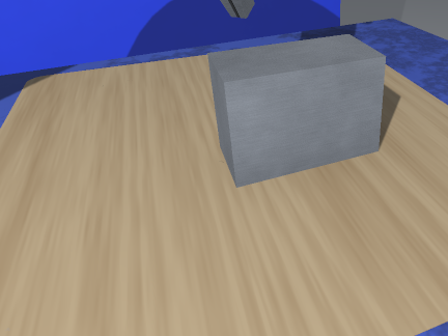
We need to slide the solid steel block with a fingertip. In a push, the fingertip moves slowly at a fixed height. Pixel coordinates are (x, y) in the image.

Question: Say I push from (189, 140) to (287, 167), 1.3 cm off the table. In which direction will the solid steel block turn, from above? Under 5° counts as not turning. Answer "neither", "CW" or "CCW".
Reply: CCW
